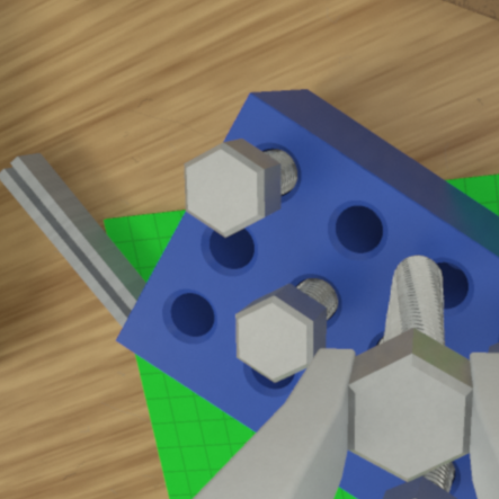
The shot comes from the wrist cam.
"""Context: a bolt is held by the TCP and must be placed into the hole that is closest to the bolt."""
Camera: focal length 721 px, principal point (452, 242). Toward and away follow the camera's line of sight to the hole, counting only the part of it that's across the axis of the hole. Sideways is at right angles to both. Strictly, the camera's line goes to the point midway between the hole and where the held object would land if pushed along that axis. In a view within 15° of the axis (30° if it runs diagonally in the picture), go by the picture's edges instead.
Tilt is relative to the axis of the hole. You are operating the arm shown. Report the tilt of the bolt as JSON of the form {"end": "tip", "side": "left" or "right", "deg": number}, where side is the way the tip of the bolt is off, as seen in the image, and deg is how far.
{"end": "tip", "side": "left", "deg": 9}
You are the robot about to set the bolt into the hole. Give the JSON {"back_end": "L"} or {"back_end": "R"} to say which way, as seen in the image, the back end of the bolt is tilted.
{"back_end": "R"}
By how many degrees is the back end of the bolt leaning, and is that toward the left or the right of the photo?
9°, toward the right.
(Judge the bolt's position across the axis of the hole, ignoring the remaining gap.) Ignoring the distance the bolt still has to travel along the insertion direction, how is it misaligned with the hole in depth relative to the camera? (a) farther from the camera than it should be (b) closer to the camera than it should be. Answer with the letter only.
b
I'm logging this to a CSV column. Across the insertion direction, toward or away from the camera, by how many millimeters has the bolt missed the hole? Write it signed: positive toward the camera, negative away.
3.2
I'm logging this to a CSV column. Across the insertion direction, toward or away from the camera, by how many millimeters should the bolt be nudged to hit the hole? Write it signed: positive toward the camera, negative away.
-3.2
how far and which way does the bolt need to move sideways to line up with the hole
6.9 mm right
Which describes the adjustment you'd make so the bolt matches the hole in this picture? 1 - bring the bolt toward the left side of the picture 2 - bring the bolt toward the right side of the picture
2
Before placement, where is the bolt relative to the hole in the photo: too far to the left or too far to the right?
It's too far to the left.
